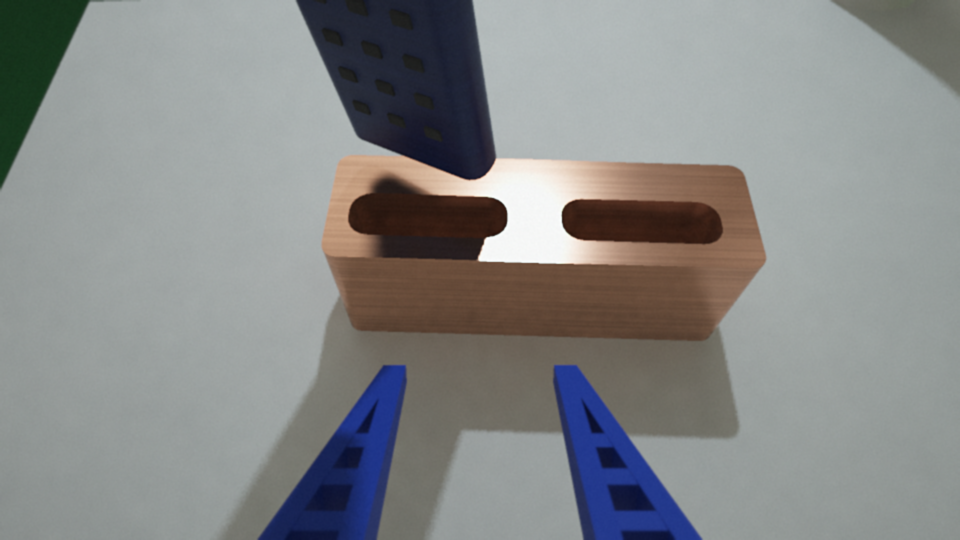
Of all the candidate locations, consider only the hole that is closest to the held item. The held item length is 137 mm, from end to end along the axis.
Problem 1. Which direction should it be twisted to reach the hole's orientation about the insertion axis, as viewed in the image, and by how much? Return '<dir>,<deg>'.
counterclockwise,28

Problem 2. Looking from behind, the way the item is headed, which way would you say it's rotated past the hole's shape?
Clockwise.

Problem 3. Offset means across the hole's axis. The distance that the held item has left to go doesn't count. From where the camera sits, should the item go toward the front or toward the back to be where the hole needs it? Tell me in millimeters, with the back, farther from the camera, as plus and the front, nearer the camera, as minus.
-15 mm

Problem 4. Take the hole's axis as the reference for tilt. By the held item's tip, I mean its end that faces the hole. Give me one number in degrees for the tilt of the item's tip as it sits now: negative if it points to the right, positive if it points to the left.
-8°

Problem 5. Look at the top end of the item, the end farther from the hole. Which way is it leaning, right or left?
Left

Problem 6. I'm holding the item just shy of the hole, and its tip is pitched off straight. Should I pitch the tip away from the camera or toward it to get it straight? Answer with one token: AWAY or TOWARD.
TOWARD

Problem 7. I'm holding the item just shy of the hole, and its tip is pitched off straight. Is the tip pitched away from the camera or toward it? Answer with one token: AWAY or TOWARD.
AWAY

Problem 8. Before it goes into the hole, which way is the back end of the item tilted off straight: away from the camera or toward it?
The back end is tilted 3° toward the camera.
